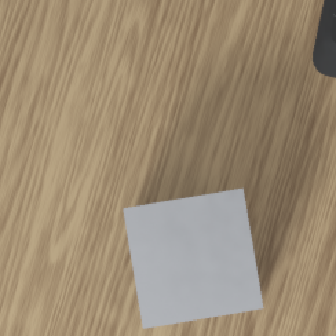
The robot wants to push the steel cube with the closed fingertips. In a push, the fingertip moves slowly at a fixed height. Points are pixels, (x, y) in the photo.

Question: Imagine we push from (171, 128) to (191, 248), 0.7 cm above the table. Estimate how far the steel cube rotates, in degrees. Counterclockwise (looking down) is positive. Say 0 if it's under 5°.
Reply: 0
